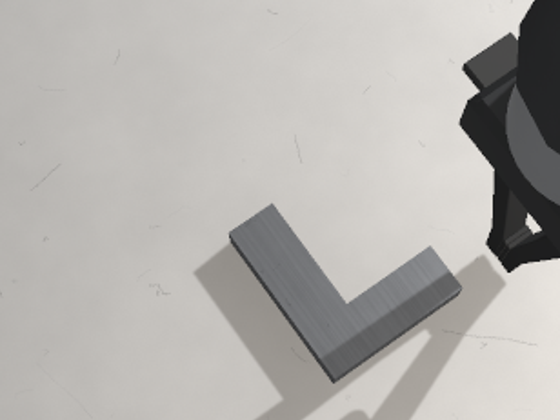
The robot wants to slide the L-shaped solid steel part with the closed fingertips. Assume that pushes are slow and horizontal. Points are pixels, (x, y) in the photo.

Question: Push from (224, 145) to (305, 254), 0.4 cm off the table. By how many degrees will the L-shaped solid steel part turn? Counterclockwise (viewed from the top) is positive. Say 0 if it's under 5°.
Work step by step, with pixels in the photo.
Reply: In the photo, it goes mostly down.
The center of mass is at (339, 295).
The push's line passes through the center of mass.
Pushing down, through the center of mass, slides it with almost no turn.
Answer: 0
